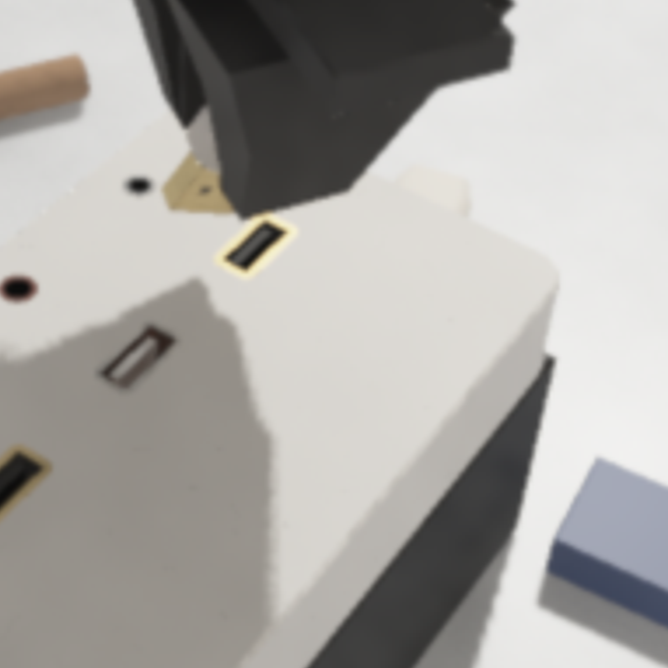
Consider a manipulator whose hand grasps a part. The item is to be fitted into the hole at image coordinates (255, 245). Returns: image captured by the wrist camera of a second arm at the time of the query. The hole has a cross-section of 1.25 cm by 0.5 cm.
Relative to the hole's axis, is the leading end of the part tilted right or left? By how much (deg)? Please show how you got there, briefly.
Leading end at x=196, y=202
10 mm back along its center line: x=229, y=161
If it were straight, that would be at x=198, y=151
The difference has a component of 30.9 px right
At about 6.74 px/mm, that's 30.9 / 6.74 = 4.6 mm
Its top leans asin(4.6 / 10) = 27° that way, so its leading end points left
Answer: 27° left

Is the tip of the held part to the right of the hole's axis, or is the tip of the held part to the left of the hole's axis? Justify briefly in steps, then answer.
Leading end at x=196, y=202, hole at x=255, y=245
Gap along the axis ≈ 11.5 mm
Pushed straight in, it lands at x=193, y=257
Its miss has a component of 61.7 px left
Scale that way ≈ 6.4 px/mm
Offset = 61.7 / 6.4 = 9.6 mm
Answer: Left

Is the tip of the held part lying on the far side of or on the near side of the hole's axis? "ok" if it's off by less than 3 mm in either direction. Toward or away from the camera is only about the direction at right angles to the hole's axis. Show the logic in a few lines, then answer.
Leading end at x=196, y=202, hole at x=255, y=245
Gap along the axis ≈ 11.5 mm
Pushed straight in, it lands at x=193, y=257
Its miss has a component of 17.0 px to the near side
Scale that way ≈ 4.36 px/mm
Offset = 17.0 / 4.36 = 3.9 mm
Answer: Near side

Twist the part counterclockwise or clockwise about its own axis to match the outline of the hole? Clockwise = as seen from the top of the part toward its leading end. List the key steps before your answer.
Across its leading end, its midline runs from x=191, y=190 to x=200, y=214
Matched to the hole, that would run from x=185, y=192 to x=206, y=213
So it's rolled about 32° clockwise
Answer: Counterclockwise
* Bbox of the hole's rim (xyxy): [220, 218, 290, 273]
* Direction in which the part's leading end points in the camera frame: [-0.48, 0.64, 0.60]
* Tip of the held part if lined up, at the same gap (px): x=260, y=190
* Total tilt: 27°
